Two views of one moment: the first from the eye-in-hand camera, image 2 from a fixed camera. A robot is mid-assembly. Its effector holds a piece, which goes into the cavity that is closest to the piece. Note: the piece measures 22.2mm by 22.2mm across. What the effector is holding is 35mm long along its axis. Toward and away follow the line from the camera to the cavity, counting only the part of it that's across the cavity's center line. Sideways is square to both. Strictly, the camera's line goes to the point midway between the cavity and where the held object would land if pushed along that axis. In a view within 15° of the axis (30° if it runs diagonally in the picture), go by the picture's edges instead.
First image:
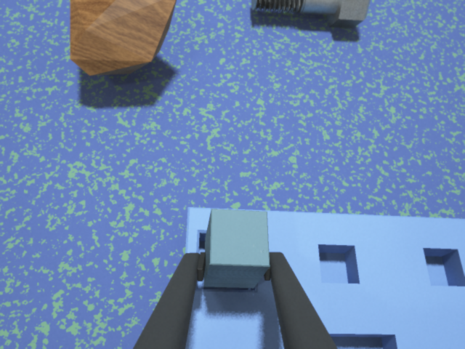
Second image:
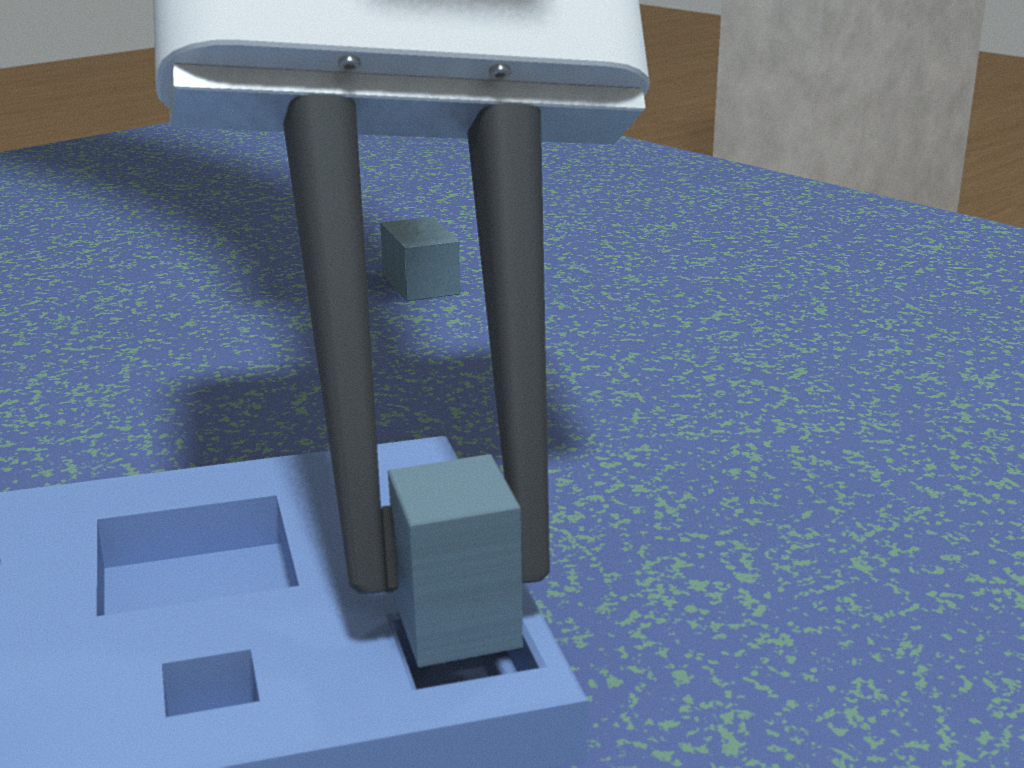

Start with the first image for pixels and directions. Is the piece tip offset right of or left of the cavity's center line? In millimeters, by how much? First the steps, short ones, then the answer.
Tip at (228, 262), cavity at (226, 260)
Gap along the axis ≈ 2.2 mm
Pushed straight in, it lands at (228, 264)
Its miss has a component of 2.8 px right
Scale that way ≈ 2.18 px/mm
Offset = 2.8 / 2.18 = 1.3 mm
So: right, 1.3 mm
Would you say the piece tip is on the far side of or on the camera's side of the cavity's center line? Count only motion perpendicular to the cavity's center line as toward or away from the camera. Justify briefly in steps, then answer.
The first image: tip at (228, 262), cavity at (226, 260)
The second image: tip at (458, 627), cavity at (463, 639)
Let g be the gap along the axis, d the offset away from the first image's camera, and s the offset to the right in the first image
s ≈ 1.3 mm
In the first image it looks -0.8 mm out along the axis: 0.26 g + 0.96 d - 0.01 s = -0.8
In the second image it looks 2.7 mm out along the axis: 0.82 g - 0.57 d + 0.07 s = 2.7
Solving: g = 2.2 mm, d = -1.4 mm
So: camera's side
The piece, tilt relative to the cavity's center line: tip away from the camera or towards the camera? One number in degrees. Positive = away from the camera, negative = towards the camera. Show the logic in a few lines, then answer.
If it were straight, the piece would be seen about 15° from end-on
It's seen about 18° from end-on
Its top leans 18 - 15 = 3° away from the camera, so its tip points towards the camera
So: -3
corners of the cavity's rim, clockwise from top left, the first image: (199, 232), (254, 234), (255, 289), (197, 288)
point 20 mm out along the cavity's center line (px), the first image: (231, 248)
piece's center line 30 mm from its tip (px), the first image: (238, 240)
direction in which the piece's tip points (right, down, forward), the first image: [-0.13, 0.48, 0.87]
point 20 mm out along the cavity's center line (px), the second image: (461, 558)
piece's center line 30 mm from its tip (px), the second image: (453, 507)
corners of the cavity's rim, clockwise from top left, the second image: (391, 616), (506, 597), (540, 664), (416, 686)
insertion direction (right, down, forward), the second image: [0.00, 0.91, 0.41]
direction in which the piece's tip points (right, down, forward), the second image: [0.02, 0.89, 0.45]
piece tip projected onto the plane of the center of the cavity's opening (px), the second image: (458, 635)
